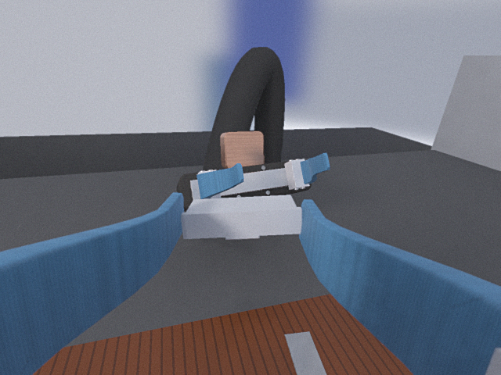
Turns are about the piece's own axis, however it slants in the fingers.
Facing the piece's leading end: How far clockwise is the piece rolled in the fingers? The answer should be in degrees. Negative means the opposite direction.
+6
